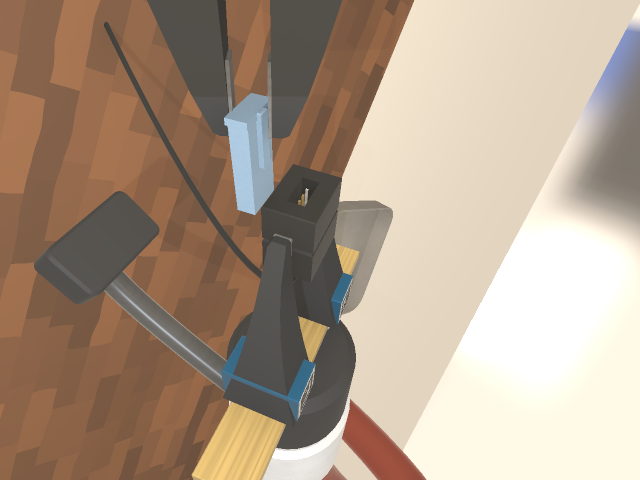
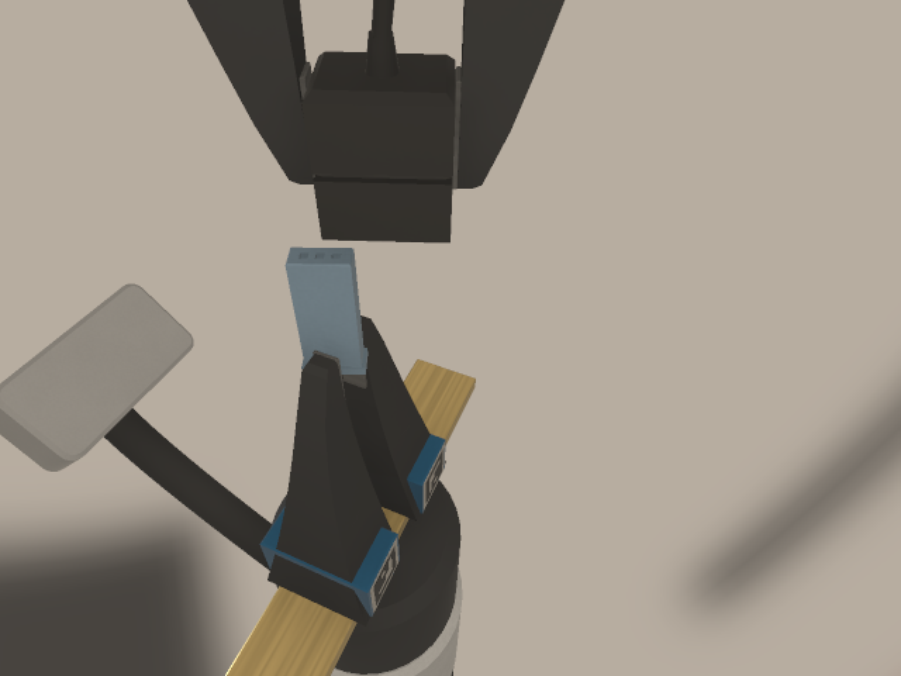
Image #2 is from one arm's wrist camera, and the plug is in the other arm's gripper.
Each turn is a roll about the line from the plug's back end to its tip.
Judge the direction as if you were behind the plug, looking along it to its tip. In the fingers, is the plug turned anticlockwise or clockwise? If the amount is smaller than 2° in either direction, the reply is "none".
clockwise

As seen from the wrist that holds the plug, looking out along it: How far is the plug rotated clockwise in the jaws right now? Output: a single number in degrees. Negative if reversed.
+23

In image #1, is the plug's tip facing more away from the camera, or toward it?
away

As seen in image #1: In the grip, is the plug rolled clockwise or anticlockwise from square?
clockwise
